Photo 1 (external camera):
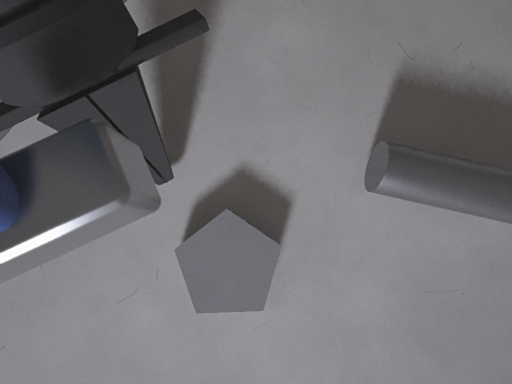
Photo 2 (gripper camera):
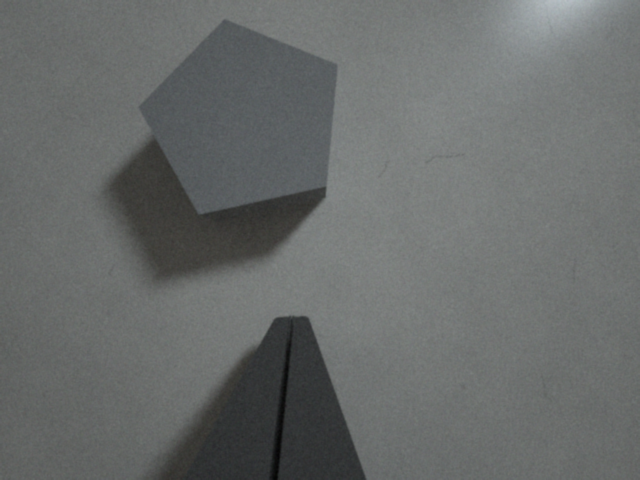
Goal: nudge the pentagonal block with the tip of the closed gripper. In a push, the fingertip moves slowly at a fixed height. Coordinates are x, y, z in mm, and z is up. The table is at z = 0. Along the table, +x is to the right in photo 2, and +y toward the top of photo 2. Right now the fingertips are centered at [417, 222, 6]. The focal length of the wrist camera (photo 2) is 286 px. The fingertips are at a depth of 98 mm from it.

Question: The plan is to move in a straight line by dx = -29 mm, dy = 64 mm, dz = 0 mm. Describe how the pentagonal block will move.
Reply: It slides, and turns clockwise by about 30° (seen from above).

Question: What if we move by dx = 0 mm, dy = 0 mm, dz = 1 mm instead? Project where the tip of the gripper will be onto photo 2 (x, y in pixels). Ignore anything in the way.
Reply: [292, 321]

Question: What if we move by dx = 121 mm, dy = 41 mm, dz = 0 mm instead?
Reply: [632, 203]

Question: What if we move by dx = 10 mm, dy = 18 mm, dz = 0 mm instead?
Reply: [321, 267]

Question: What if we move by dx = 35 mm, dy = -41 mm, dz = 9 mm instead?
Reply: [407, 466]

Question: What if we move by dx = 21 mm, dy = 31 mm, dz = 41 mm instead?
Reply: [376, 208]
